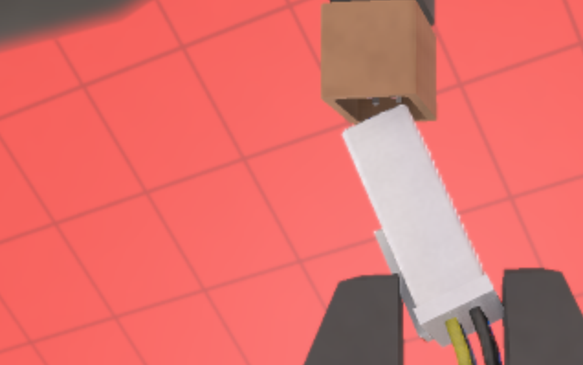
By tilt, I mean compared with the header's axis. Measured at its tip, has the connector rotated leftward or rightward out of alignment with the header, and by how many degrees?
Leftward, 20.9°
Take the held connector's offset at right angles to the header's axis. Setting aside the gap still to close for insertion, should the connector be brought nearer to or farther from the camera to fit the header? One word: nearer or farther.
nearer
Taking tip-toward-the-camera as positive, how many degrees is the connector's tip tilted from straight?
-17.0 degrees
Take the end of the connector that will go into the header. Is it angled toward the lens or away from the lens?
Away from the lens
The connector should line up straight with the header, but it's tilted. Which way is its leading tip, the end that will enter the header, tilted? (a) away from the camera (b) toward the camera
a
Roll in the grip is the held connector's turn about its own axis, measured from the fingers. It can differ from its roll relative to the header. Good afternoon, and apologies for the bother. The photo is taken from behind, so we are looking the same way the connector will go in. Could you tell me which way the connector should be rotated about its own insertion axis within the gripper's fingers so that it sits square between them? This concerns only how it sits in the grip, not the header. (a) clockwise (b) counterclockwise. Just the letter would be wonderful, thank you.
a
